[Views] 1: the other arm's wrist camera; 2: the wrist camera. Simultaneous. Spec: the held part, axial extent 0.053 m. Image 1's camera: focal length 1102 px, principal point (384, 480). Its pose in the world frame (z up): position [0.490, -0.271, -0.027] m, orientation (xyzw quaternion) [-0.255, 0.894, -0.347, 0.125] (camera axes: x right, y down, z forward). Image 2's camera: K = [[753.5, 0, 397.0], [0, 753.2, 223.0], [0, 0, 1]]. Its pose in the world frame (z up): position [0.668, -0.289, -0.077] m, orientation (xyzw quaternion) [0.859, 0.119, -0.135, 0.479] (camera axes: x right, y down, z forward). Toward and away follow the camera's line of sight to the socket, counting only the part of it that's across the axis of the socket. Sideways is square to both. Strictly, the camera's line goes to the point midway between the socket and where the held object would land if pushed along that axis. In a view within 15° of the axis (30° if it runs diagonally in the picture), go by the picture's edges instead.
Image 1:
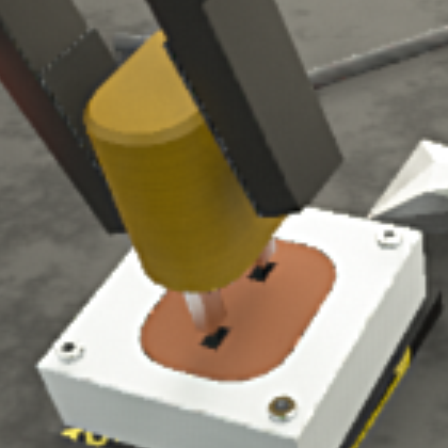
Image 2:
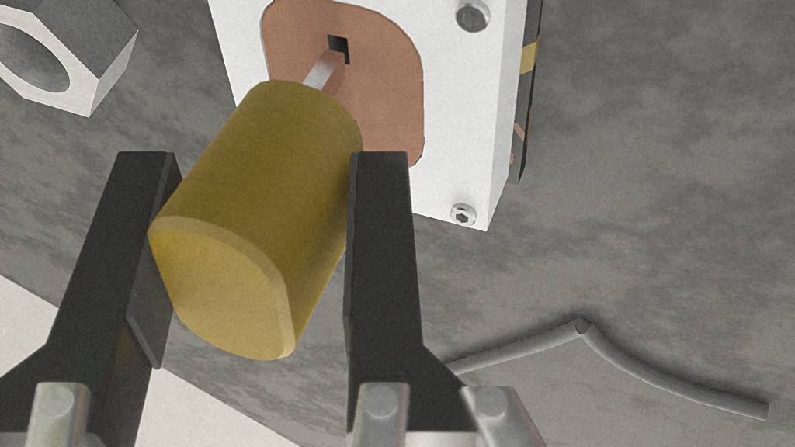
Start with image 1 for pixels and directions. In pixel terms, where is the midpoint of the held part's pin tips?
(238, 290)
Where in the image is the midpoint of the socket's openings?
(239, 303)
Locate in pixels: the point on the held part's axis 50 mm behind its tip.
(177, 88)
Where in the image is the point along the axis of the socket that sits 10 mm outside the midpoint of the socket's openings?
(230, 268)
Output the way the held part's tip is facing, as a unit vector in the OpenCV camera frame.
[0.12, 0.60, 0.79]
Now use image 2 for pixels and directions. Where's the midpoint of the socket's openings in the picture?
(343, 91)
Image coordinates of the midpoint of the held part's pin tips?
(339, 104)
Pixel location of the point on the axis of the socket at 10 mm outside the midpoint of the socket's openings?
(324, 122)
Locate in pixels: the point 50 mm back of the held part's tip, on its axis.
(229, 285)
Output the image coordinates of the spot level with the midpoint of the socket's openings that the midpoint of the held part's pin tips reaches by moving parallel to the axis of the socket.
(344, 95)
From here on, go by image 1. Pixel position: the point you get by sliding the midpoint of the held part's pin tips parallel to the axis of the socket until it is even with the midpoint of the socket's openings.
(241, 299)
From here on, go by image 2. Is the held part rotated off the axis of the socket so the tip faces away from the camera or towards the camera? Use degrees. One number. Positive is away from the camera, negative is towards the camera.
2
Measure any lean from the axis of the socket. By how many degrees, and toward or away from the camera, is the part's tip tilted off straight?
2 degrees, away from the camera.
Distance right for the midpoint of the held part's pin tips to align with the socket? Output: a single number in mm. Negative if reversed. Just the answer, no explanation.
-1
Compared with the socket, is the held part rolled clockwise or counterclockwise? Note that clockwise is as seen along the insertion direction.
Clockwise
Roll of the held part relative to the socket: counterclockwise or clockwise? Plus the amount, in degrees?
Clockwise, 2°
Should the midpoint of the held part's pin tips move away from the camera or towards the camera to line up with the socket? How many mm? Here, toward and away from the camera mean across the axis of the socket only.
Towards, 1 mm
